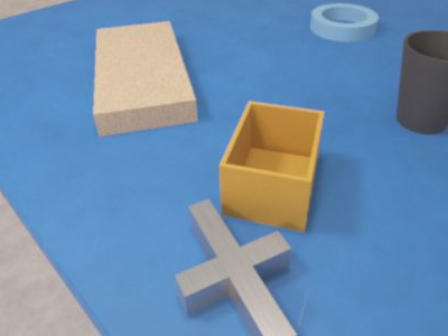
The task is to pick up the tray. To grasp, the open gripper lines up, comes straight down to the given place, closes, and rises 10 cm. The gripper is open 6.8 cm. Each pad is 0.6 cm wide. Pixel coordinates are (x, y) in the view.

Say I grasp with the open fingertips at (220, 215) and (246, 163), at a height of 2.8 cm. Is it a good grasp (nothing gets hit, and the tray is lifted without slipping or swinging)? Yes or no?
Yes
